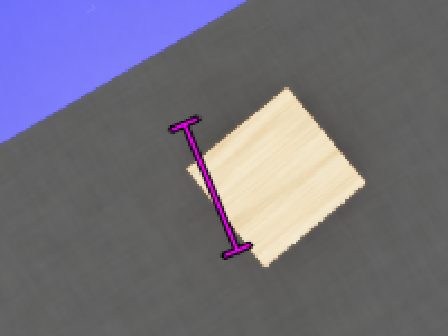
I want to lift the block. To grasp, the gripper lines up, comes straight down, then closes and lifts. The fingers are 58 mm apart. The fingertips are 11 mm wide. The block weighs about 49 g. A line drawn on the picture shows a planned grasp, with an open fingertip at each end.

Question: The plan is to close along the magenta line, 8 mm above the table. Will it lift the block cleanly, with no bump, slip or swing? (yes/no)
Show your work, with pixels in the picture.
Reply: Open fingertips: [184, 124] and [237, 250]
Way in: a finger hits the block at [247, 244].
Answer: no
